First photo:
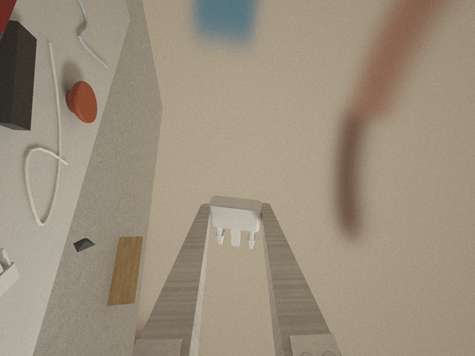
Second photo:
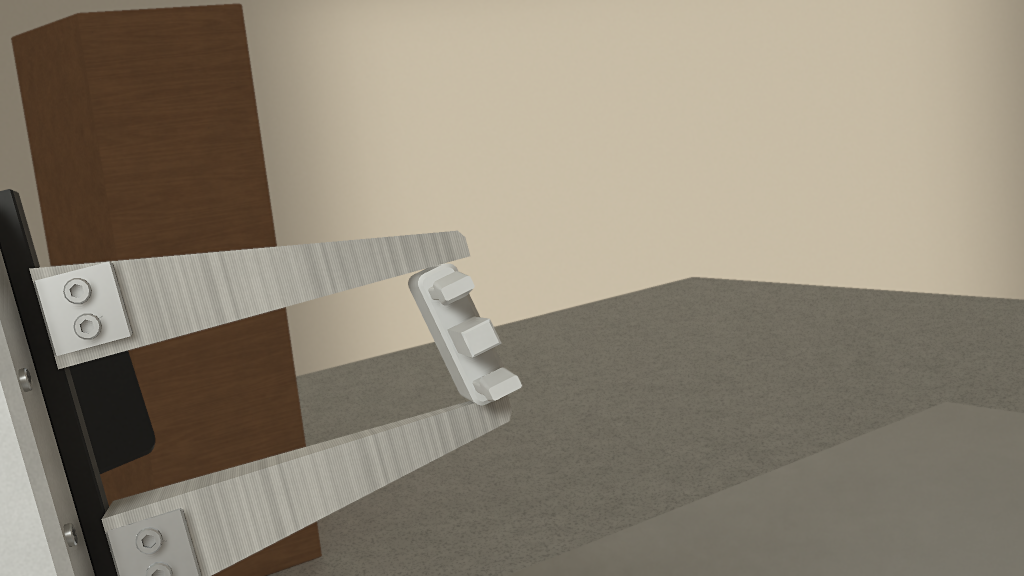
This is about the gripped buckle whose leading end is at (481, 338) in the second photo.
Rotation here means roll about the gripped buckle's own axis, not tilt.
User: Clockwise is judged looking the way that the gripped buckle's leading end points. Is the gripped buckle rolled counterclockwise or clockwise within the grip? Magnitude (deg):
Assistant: 10.4° clockwise
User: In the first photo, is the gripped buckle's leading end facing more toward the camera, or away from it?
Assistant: away
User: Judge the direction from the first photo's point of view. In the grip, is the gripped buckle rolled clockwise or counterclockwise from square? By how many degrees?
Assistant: 10.4° clockwise
